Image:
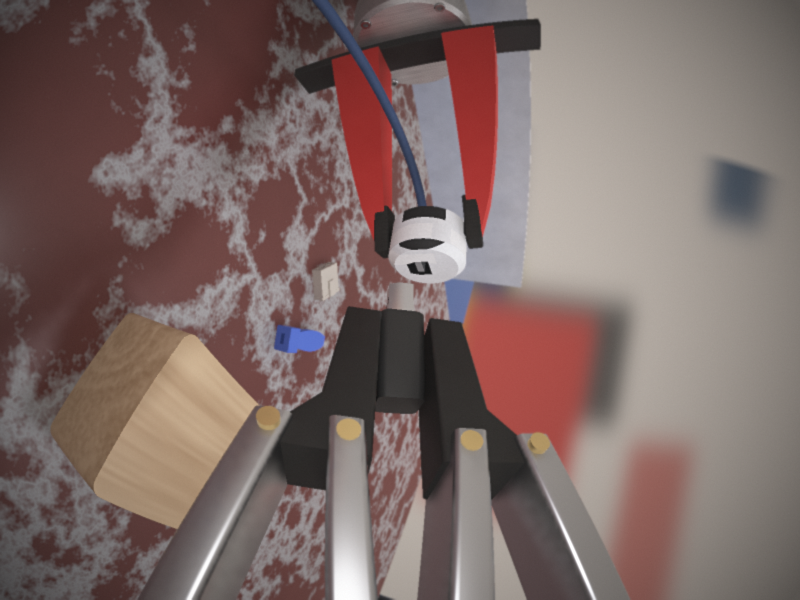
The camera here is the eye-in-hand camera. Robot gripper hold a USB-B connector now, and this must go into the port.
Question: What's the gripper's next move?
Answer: Tilt the USB-B connector's rear end 6° left and 9° to the far side, pivoting on its tip. Twist it 24° counterclockwise, as seen from its rear end. Shift the USB-B connector 5.6 mm right and 3.9 mm to the far side. Then guide it straight in.
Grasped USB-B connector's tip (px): [399, 289]
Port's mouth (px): [419, 268]
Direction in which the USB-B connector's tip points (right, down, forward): [0.01, -0.82, 0.57]
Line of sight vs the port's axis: 58°
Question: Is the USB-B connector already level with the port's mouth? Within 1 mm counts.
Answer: No
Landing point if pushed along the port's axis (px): [403, 260]
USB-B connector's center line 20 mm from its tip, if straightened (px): [391, 349]
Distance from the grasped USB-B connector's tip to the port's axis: 6.8 mm
